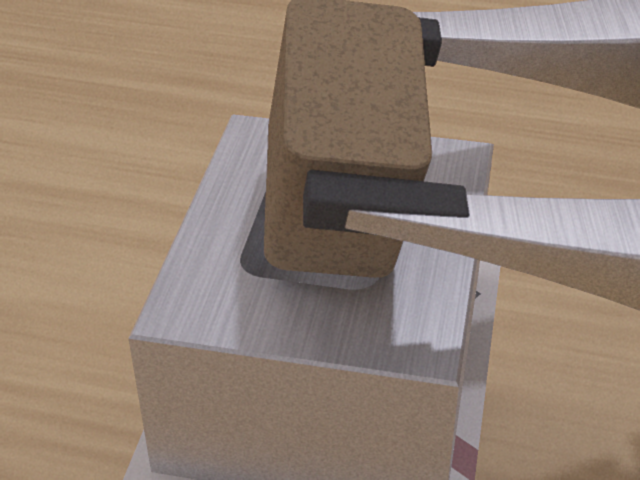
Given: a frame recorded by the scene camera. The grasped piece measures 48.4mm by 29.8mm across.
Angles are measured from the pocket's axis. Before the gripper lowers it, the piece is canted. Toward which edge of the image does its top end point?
Right

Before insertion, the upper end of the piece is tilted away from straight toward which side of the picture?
Right

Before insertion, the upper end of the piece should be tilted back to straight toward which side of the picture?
Left

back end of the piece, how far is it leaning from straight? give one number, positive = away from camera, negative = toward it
-11°

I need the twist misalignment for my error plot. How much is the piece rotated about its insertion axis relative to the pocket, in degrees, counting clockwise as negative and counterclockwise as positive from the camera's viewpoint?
13°

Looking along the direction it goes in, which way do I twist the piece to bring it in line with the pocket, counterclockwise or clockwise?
Twist it 13° clockwise.

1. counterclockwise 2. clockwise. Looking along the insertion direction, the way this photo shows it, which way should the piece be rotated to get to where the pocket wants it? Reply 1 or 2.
2
